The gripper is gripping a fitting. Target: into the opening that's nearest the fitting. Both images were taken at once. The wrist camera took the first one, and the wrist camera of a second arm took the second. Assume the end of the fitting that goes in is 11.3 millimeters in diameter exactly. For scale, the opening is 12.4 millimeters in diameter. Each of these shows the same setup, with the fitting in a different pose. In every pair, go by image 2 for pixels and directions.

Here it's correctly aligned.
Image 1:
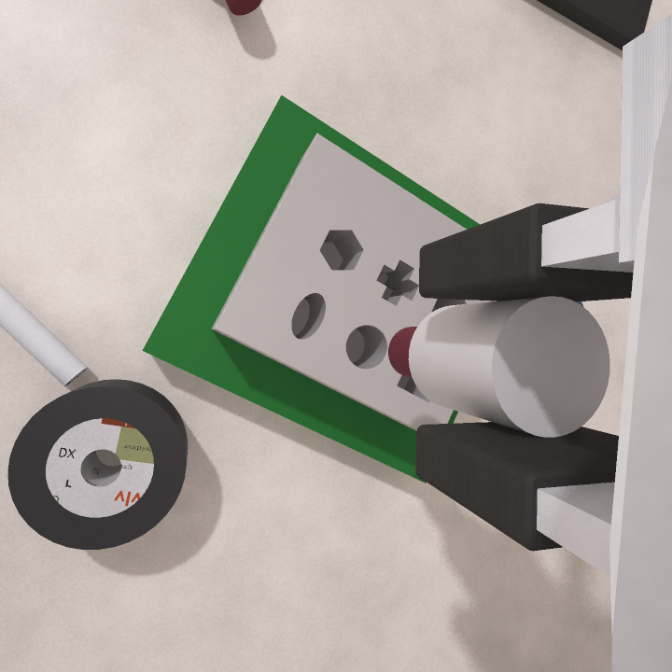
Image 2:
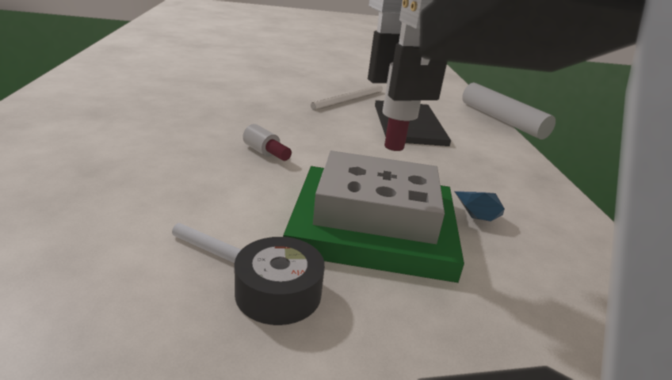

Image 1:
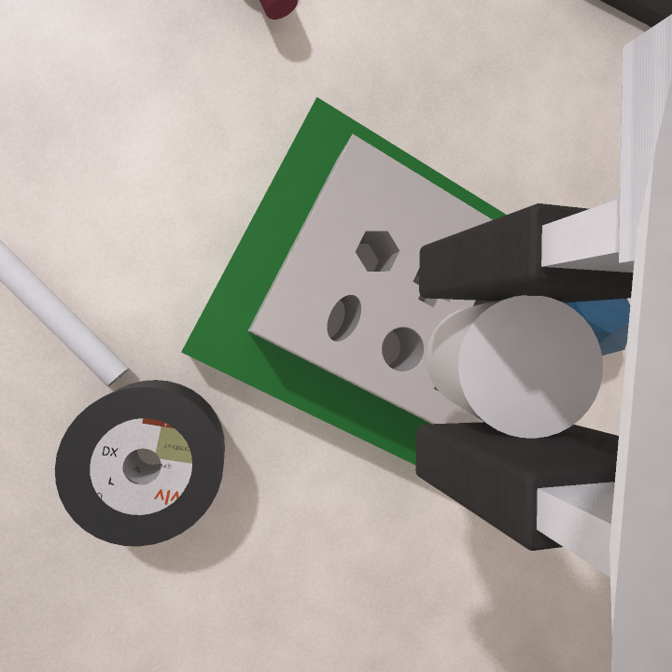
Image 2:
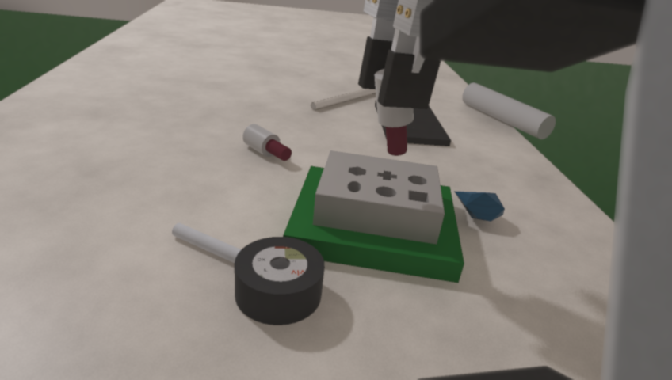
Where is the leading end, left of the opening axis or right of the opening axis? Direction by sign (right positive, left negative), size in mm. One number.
2.1

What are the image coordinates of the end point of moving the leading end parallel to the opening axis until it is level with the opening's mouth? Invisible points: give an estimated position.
(389, 191)

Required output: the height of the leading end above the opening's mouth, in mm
26.3 mm

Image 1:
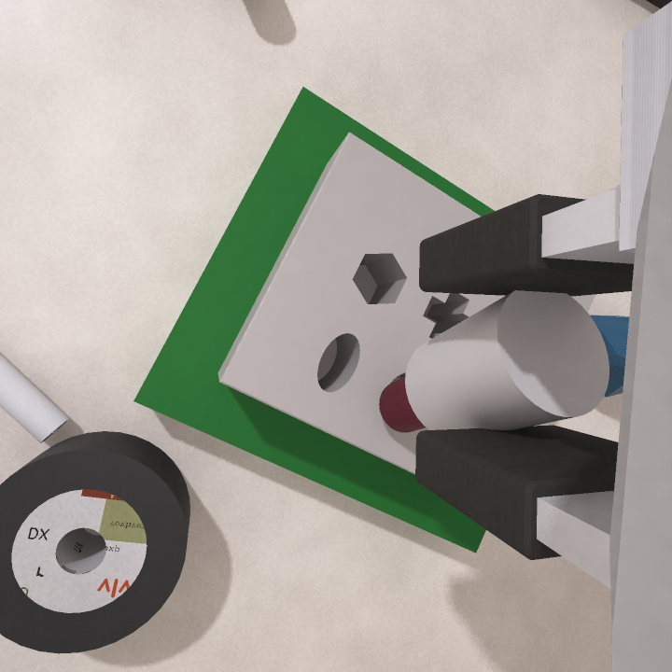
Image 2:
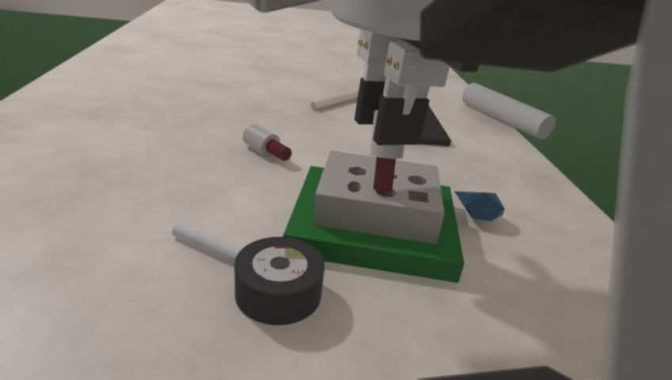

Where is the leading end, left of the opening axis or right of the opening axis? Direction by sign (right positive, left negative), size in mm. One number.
-2.2

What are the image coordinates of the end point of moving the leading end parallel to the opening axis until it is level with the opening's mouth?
(382, 193)

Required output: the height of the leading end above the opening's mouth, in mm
2.0 mm
